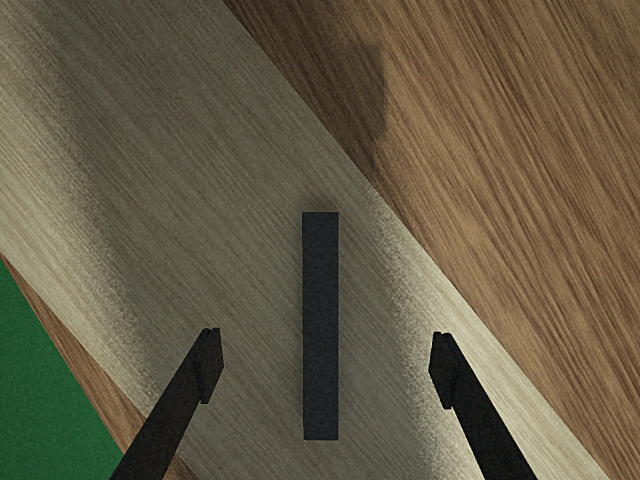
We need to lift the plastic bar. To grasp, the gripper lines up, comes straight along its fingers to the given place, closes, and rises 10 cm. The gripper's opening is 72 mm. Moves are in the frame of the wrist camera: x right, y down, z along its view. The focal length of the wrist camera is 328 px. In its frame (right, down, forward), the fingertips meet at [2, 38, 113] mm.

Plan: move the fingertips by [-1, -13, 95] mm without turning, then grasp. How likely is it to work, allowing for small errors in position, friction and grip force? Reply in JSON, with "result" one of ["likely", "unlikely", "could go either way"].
{"result": "likely"}

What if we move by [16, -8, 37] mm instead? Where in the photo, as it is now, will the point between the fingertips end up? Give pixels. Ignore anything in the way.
[359, 304]

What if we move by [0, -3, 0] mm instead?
[325, 341]

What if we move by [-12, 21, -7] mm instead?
[289, 421]

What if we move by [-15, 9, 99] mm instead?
[299, 311]

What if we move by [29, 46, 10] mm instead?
[400, 461]
